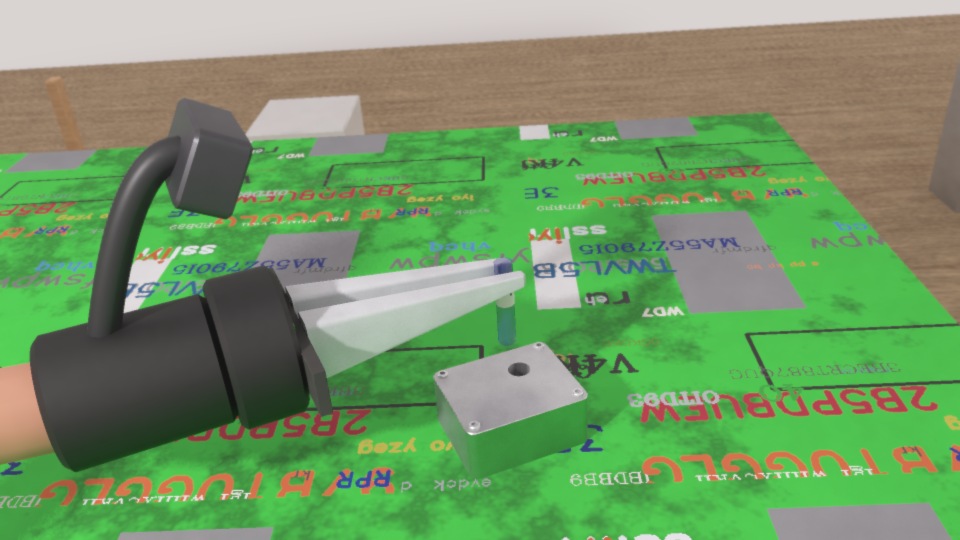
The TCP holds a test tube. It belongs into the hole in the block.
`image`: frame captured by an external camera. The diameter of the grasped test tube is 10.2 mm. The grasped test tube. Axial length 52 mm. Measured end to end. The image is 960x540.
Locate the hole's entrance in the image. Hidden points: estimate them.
(519,369)
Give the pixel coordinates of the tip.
(507,341)
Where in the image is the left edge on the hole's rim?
(507,369)
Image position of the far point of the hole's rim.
(518,362)
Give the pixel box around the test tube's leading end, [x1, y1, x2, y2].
[499, 336, 515, 345]
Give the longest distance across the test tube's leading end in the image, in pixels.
16
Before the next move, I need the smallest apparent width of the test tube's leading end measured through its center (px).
9
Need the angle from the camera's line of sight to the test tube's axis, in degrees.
55
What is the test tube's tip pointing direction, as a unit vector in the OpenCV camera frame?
[0.06, 0.86, 0.50]
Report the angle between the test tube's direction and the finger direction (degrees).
90
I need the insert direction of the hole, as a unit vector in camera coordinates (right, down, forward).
[0.06, 0.86, 0.50]
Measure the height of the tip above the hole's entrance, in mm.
22.1
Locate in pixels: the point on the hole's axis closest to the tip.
(517,338)
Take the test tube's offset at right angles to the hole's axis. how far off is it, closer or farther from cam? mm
closer, 2.5 mm
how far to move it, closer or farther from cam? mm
farther, 2.5 mm
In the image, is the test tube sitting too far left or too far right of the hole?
Left
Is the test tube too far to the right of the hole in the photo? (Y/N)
N
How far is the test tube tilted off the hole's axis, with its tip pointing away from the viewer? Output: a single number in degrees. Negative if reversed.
0
